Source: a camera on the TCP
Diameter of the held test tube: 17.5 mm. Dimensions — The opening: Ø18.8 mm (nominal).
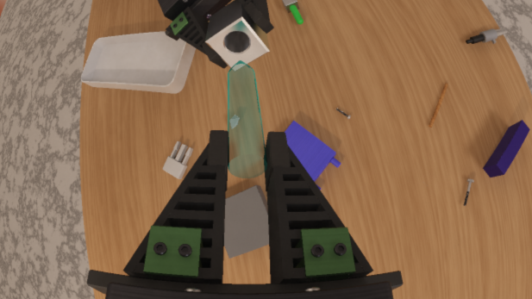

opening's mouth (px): (237, 42)
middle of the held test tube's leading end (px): (240, 63)
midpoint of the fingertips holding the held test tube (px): (246, 145)
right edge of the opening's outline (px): (249, 42)
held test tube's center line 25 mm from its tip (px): (241, 83)
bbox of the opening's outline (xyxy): [224, 31, 249, 53]
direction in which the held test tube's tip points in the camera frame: [-0.01, -0.74, 0.67]
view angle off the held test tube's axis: 30.6 degrees
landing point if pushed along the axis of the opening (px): (239, 46)
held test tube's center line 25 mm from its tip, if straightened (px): (240, 85)
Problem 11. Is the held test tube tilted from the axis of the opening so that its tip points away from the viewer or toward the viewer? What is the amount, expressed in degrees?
away, 3.2 degrees
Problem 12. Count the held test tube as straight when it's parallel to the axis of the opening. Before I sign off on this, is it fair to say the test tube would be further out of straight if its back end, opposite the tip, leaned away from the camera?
No
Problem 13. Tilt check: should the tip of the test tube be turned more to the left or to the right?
right
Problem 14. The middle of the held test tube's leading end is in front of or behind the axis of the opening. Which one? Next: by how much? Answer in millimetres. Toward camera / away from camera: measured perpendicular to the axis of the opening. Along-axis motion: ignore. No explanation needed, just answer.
behind, 3 mm
